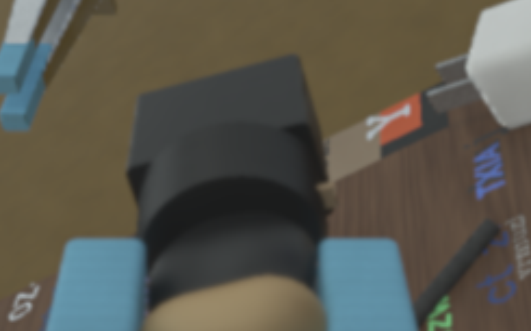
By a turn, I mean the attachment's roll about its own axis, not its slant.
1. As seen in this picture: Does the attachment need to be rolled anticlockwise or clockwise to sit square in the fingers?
clockwise
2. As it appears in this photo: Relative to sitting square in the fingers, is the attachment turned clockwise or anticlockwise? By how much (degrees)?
anticlockwise, 16°
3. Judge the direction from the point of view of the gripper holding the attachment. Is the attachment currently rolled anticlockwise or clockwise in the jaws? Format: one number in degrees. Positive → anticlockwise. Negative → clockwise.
16
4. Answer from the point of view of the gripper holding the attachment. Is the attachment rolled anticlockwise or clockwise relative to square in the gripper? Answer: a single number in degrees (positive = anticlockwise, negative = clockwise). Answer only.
16
